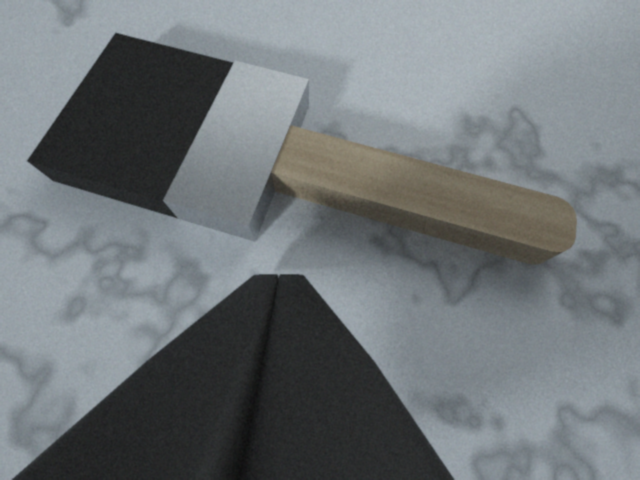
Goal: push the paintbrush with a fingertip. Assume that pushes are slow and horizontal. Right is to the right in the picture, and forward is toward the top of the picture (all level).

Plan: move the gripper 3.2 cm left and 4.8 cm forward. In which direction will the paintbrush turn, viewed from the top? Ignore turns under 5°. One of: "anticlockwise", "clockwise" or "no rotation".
clockwise
